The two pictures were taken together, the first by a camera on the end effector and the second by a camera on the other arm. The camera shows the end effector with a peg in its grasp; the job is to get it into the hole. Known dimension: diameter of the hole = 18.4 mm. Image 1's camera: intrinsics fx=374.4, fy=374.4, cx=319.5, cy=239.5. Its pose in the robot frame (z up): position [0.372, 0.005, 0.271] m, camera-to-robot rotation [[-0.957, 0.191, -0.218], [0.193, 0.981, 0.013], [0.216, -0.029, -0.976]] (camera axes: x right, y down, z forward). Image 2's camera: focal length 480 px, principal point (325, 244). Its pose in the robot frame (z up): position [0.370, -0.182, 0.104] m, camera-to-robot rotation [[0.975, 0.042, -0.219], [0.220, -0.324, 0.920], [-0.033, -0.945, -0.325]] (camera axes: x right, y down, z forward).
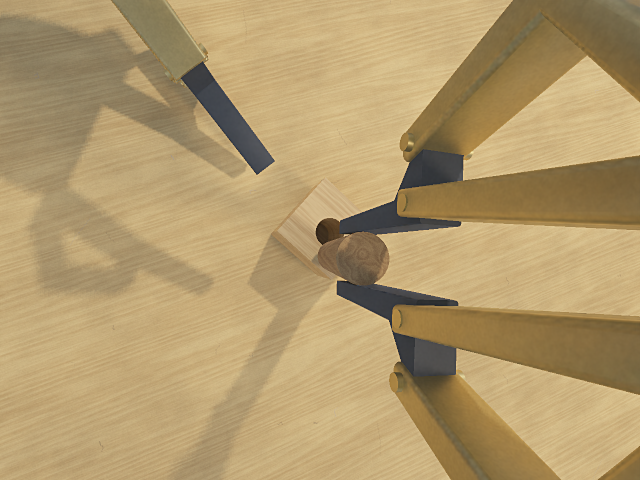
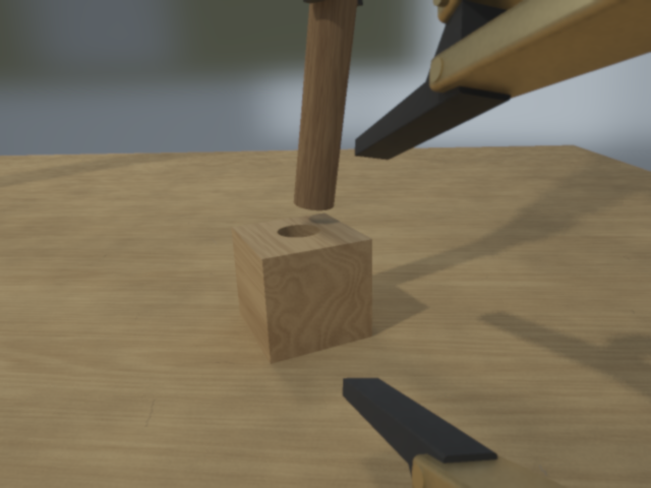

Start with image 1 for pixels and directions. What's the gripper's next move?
Tilt the peg's back end 9° to the right, pivoting on its leading end. Move the peg 15 mm toward the top of the picture. Then guide it straight in.
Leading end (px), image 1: (332, 256)
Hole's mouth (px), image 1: (329, 232)
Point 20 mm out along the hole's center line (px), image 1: (338, 230)
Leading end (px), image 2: (313, 203)
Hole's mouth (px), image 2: (298, 230)
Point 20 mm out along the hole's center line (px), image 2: (296, 184)
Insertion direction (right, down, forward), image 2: [0.03, 0.95, 0.33]
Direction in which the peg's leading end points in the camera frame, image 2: [-0.10, 0.92, 0.38]
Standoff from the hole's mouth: 8 mm
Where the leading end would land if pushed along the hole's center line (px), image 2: (314, 221)
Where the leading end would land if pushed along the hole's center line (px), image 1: (329, 255)
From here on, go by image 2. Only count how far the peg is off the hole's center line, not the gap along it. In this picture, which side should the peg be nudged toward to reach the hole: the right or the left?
It should be nudged toward the left.
